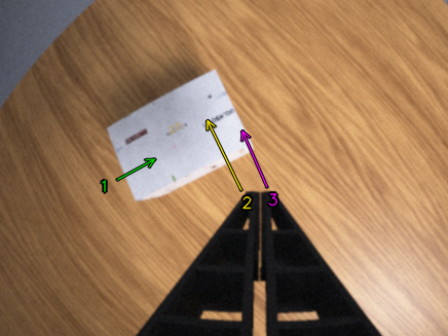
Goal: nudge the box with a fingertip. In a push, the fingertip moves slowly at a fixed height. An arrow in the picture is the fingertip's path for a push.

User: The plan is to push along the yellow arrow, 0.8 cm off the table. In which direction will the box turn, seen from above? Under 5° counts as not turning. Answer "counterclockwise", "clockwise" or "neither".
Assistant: counterclockwise
